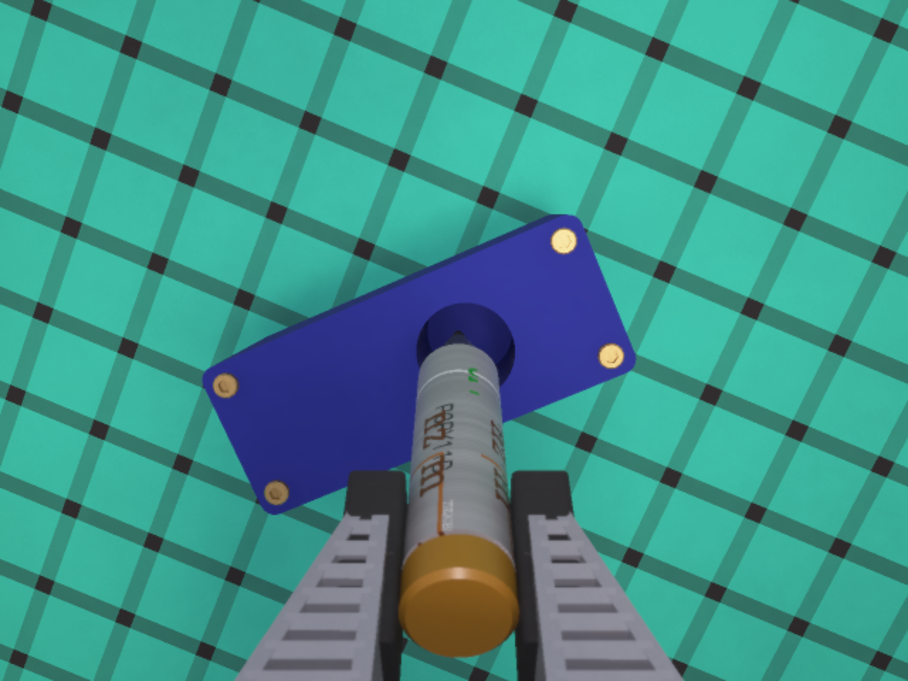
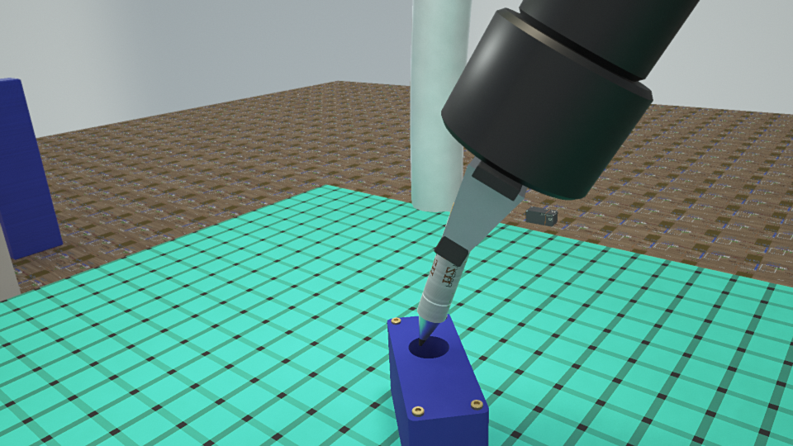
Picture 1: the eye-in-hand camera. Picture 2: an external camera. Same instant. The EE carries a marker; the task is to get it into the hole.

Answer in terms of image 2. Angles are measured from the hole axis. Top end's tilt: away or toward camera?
toward

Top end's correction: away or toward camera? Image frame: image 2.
away

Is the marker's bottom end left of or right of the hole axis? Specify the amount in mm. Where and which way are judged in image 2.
Left, 4.9 mm

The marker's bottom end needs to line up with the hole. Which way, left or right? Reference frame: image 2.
Right

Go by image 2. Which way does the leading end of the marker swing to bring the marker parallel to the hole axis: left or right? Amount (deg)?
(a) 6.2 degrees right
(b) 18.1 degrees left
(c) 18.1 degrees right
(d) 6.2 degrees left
c
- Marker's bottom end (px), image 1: x=458, y=333
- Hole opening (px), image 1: x=465, y=352
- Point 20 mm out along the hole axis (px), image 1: x=462, y=367
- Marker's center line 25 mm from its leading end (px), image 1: x=458, y=386
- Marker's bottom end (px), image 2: x=420, y=345
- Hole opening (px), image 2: x=428, y=347
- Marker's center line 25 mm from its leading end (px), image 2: x=433, y=309
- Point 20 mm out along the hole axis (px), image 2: x=428, y=316
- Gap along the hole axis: 1.5 mm
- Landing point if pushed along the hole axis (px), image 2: x=420, y=347
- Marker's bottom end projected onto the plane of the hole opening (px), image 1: x=458, y=332

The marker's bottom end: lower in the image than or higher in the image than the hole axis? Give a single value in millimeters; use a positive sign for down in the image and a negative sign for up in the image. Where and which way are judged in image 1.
-4.7

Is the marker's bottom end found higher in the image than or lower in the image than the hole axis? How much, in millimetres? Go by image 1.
Higher, 4.7 mm
